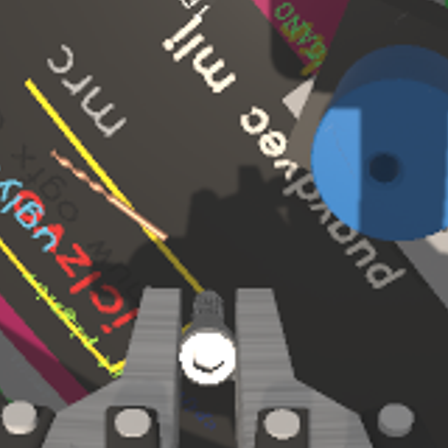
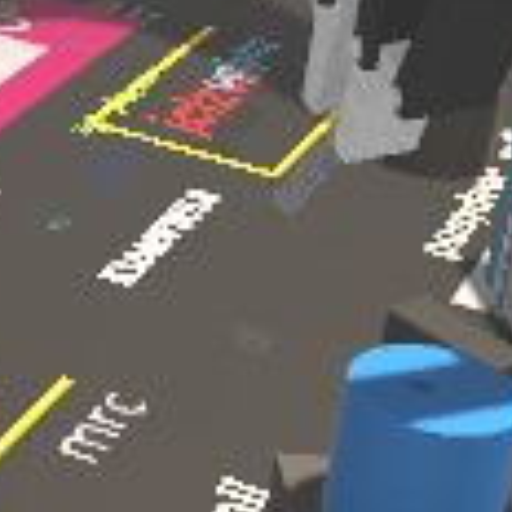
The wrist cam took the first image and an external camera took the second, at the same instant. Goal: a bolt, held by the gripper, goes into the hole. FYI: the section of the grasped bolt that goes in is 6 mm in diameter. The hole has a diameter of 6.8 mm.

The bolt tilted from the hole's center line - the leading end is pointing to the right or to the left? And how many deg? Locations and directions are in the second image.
left, 28°

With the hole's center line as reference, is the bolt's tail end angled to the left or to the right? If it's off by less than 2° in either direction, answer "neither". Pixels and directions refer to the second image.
right

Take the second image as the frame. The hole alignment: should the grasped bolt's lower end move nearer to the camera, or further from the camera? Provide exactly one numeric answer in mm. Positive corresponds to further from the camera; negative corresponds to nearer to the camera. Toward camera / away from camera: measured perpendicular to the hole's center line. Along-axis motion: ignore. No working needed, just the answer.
-12.9
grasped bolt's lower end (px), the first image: (208, 303)
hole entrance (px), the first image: (383, 171)
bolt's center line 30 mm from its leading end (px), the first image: (208, 341)
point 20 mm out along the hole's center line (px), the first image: (375, 210)
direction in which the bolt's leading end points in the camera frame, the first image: [-0.02, 0.10, 1.00]
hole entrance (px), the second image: (423, 381)
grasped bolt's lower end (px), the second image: (283, 204)
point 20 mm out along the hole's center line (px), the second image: (440, 297)
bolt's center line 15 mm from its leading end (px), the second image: (326, 153)
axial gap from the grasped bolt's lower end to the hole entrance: 28.4 mm
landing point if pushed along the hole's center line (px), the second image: (262, 322)
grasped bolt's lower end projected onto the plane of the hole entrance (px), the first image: (244, 239)
